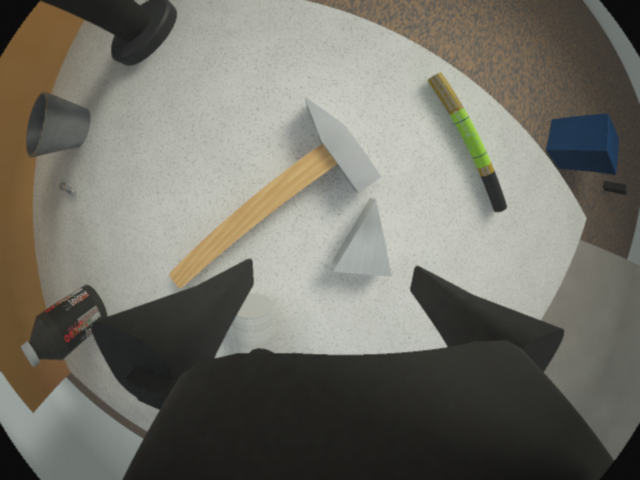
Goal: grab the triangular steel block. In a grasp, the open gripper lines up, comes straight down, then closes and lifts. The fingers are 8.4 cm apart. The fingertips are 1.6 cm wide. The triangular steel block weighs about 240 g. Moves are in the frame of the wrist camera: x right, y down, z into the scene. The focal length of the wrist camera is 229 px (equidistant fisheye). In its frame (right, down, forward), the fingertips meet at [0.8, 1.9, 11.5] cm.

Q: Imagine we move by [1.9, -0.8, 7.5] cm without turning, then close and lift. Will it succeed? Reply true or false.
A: true
